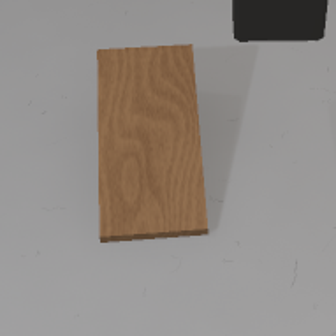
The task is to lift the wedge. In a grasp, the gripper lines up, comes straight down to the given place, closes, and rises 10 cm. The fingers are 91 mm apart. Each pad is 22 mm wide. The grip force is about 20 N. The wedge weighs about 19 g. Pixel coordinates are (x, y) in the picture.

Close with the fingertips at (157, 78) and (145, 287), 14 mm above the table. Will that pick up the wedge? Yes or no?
No
